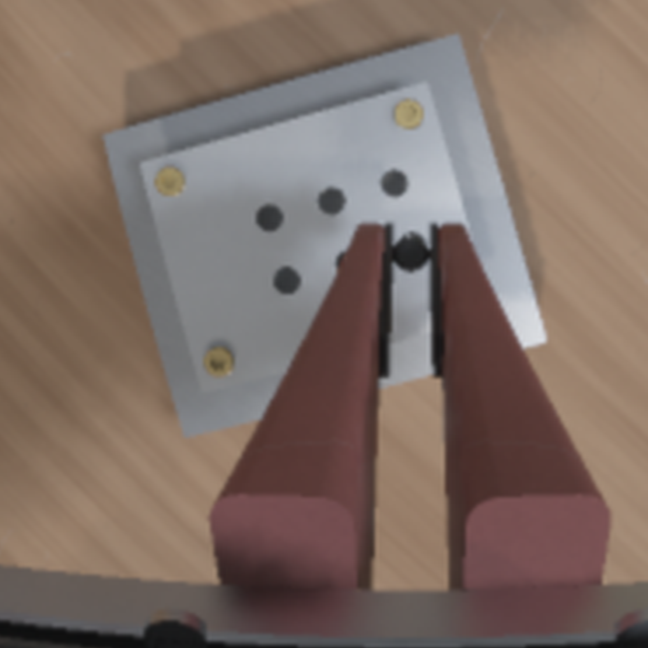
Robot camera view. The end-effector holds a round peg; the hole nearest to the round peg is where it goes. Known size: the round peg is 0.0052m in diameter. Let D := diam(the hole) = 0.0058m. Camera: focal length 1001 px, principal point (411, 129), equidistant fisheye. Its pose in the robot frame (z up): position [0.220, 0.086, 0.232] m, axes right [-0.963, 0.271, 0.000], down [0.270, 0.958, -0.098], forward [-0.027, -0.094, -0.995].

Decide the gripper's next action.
It's lined up and straight, so push it straight in.

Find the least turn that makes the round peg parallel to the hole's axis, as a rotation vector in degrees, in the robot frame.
[0, 0, 0]

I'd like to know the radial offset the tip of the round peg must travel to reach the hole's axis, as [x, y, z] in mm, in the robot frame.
[-0.1, 0.0, 0.0]

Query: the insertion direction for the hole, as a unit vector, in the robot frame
[0.00, 0.00, -1.00]

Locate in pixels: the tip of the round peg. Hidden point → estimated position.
(411, 250)

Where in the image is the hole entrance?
(412, 246)

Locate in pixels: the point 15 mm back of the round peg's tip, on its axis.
(411, 252)

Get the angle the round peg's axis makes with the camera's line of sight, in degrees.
1

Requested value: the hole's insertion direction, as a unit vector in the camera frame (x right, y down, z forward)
[0.00, 0.10, 1.00]

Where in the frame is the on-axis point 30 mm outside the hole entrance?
(412, 249)

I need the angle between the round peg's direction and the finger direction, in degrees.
25

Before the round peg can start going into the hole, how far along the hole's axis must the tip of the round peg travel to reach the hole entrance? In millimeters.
Unclear when looking along the axis: roughly 24 to 46 mm. A look from the side would settle it.

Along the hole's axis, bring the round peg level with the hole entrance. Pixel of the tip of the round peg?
(411, 246)
